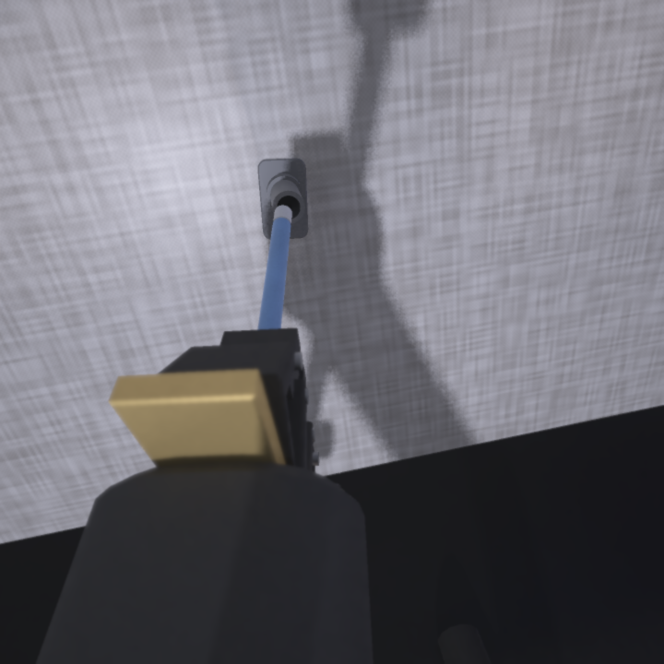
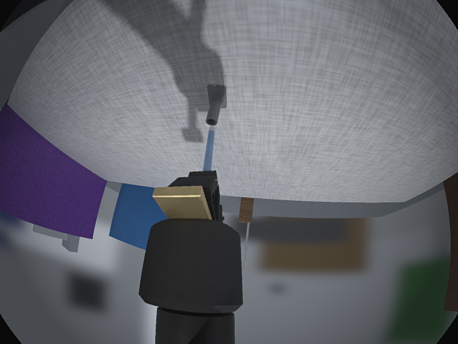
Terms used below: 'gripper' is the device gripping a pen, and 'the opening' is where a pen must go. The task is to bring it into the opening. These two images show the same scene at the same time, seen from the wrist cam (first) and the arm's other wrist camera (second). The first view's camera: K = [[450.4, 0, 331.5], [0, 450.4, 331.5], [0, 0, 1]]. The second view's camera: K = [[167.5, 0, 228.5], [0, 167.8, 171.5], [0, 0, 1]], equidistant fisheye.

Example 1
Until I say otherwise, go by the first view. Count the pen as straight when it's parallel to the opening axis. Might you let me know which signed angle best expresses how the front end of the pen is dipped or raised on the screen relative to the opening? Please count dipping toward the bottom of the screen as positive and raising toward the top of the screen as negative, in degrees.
-20°
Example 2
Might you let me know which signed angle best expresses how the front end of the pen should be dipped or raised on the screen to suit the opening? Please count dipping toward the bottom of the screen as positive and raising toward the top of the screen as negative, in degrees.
+20°
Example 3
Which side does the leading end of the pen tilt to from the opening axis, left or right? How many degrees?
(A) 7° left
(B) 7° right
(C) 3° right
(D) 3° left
B
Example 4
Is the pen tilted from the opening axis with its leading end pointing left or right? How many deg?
Right, 7°
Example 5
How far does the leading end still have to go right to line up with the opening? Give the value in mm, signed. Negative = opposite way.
3.0
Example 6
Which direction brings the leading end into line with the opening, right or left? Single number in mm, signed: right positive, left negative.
3.0
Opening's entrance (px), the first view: (288, 207)
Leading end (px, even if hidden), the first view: (283, 211)
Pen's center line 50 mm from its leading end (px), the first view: (274, 282)
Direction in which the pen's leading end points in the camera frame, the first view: [-0.01, -0.73, 0.69]
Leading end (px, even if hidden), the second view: (212, 128)
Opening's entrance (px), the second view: (211, 121)
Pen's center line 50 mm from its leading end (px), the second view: (208, 153)
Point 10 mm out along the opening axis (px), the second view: (209, 127)
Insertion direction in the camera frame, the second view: [0.13, -0.91, 0.40]
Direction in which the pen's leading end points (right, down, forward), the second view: [-0.01, -0.73, 0.69]
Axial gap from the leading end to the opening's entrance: 10.4 mm
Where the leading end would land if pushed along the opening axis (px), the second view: (213, 122)
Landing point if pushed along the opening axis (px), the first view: (282, 207)
